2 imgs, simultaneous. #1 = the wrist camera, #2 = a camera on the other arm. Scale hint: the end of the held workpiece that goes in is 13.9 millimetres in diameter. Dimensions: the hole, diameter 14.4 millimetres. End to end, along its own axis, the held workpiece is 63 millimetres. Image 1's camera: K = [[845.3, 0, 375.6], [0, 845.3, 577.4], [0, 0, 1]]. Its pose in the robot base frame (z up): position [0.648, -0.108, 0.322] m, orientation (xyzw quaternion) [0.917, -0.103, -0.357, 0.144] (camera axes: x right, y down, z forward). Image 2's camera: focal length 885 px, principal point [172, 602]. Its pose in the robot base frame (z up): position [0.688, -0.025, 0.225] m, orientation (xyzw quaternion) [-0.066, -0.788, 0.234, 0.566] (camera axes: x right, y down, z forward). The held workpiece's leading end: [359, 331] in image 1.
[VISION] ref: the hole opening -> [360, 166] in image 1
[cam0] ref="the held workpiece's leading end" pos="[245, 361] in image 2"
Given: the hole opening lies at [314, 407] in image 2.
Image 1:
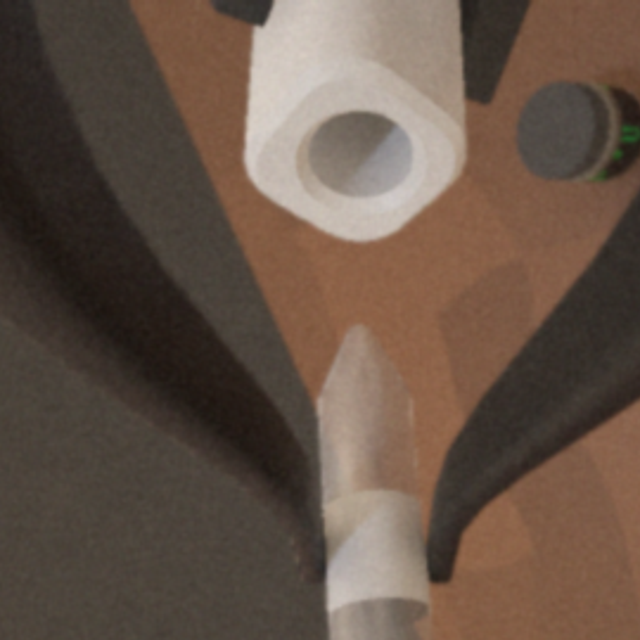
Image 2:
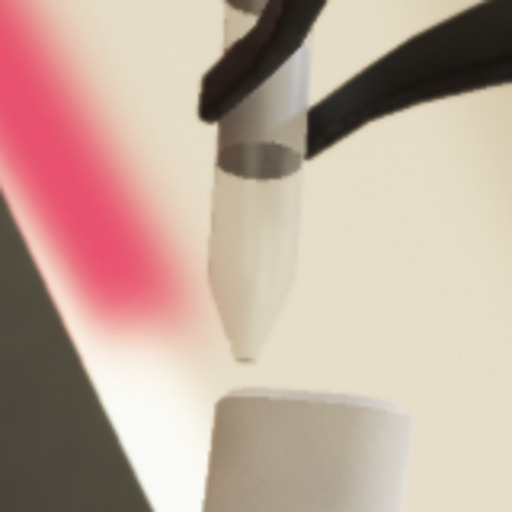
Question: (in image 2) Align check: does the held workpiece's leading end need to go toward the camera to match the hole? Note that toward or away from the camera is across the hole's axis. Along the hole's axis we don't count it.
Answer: Yes
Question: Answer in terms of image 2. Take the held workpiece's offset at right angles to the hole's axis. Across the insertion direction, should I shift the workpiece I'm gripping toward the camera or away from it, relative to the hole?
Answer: I should shift it toward the camera.
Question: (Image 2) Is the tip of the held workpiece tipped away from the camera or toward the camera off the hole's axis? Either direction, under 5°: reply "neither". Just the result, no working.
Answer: neither
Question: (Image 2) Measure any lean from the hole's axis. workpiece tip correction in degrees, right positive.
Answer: -4
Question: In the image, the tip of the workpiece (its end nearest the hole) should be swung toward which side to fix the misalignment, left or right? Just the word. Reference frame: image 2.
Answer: left
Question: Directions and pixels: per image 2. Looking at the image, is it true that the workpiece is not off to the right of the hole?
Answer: Yes
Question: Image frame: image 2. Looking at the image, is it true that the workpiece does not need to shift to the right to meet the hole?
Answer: No
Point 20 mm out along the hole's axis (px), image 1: [359, 286]
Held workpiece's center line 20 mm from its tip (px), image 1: [367, 444]
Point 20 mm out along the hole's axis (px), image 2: [334, 260]
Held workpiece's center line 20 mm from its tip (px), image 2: [254, 232]
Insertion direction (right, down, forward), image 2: [-0.13, 0.99, 0.05]
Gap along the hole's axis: 10 mm
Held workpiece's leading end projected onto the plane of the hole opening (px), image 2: [237, 422]
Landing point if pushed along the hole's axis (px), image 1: [360, 280]
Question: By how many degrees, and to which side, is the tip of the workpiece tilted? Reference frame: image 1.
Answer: 4° to the left
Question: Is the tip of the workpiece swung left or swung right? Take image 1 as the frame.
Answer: It's swung left.
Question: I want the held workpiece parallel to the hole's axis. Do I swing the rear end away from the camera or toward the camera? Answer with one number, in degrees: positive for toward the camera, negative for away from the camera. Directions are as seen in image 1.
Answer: 1
